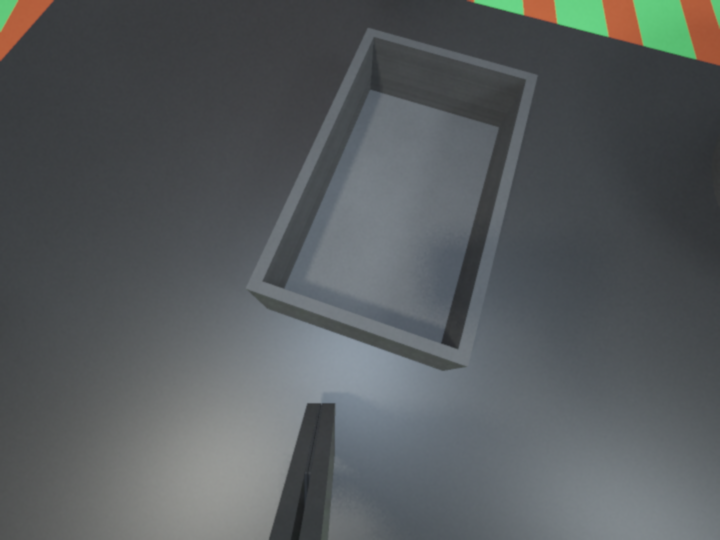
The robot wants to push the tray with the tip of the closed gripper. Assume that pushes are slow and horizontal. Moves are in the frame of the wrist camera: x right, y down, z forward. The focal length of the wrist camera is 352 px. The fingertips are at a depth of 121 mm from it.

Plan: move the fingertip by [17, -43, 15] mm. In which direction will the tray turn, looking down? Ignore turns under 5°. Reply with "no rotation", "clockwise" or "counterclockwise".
no rotation
